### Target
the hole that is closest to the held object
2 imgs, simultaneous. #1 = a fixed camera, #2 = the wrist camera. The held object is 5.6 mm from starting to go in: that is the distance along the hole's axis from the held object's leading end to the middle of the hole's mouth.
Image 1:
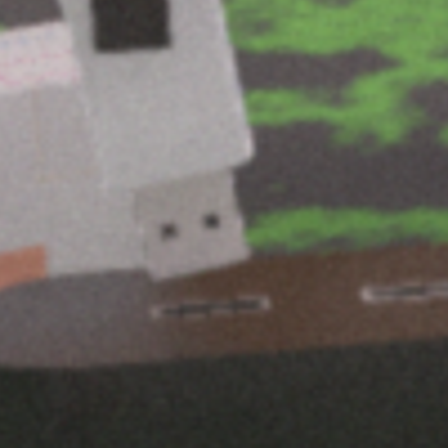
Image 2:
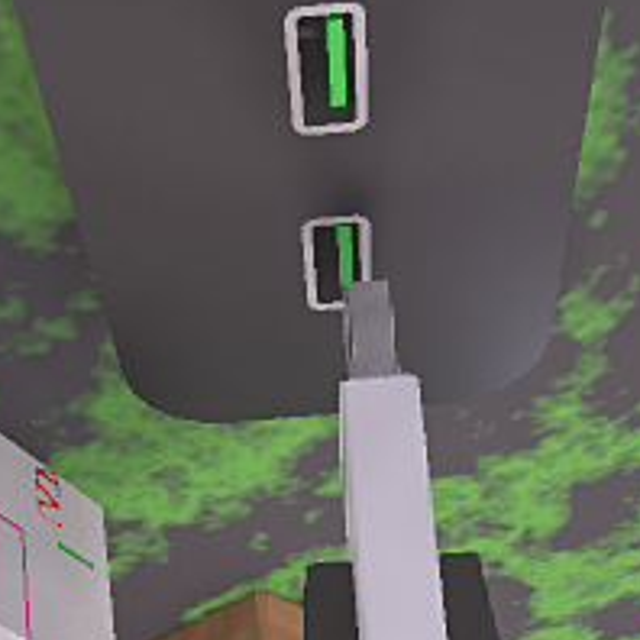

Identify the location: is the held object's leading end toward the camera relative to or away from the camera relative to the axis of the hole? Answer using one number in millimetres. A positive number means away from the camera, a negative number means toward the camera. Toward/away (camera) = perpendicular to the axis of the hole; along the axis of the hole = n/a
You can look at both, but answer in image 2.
1.1
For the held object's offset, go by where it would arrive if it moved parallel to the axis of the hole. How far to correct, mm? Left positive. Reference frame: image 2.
2.4 mm
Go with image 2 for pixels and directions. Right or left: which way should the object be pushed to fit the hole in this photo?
It should be pushed to the left.
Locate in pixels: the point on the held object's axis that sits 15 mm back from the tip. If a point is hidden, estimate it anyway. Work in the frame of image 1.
(173, 148)
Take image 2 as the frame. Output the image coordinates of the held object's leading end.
(366, 310)
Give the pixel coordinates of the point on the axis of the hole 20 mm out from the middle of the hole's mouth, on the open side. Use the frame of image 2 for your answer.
(353, 421)
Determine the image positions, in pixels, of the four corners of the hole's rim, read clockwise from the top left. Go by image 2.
(311, 225), (360, 221), (362, 300), (317, 304)
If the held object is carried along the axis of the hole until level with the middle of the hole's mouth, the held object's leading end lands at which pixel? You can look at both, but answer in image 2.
(361, 268)
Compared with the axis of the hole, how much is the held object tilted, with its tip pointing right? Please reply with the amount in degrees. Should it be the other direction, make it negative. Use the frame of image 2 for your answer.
1
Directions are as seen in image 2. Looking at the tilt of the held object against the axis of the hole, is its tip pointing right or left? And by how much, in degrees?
1° right
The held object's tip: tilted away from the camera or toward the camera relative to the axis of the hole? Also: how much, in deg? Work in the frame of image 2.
9° toward
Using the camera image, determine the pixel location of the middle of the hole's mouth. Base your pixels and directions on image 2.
(337, 264)
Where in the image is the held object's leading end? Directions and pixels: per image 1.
(200, 267)
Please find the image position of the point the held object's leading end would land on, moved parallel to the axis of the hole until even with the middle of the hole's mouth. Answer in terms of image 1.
(203, 313)
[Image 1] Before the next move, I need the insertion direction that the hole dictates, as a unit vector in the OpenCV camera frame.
[0.05, 1.00, 0.07]
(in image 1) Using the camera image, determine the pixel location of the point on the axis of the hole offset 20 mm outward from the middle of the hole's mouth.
(200, 146)
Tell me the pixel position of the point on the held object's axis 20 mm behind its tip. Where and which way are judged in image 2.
(383, 487)
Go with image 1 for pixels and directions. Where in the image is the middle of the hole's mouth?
(210, 308)
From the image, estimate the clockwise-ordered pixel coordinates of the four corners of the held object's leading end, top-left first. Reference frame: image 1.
(151, 274), (248, 252), (249, 260), (151, 283)
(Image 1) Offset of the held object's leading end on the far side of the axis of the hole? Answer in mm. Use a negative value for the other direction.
-2.5
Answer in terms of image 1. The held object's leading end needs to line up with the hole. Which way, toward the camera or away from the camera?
Away
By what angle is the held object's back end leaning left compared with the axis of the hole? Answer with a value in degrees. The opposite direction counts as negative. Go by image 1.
9
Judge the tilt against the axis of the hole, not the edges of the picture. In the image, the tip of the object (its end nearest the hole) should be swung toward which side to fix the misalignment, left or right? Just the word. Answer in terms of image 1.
left
